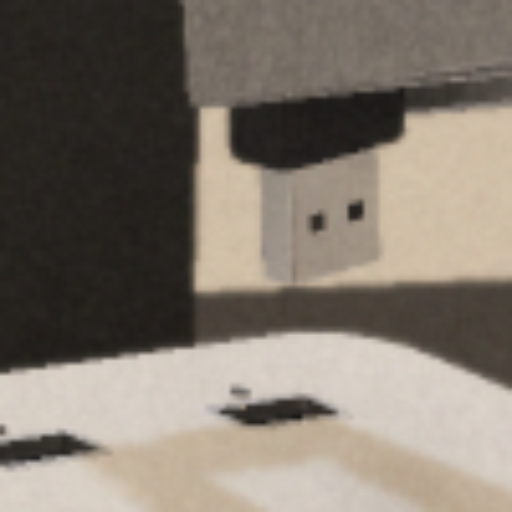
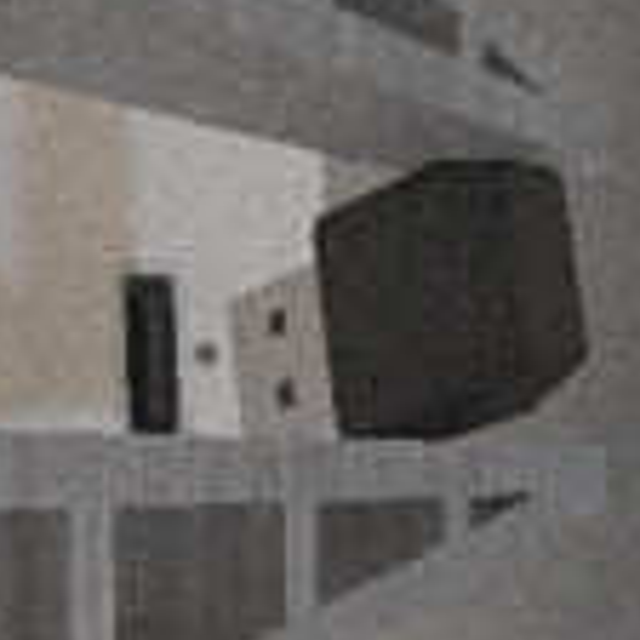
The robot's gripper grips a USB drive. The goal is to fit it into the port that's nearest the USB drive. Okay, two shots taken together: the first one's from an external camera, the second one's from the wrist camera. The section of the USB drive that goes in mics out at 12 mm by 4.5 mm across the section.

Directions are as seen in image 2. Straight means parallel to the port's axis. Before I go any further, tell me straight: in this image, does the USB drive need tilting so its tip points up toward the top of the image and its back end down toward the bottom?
Yes

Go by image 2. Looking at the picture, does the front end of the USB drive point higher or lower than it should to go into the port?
lower

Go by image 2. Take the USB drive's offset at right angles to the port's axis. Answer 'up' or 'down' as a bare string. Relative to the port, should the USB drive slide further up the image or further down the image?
up

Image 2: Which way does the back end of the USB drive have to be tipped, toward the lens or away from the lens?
Toward the lens
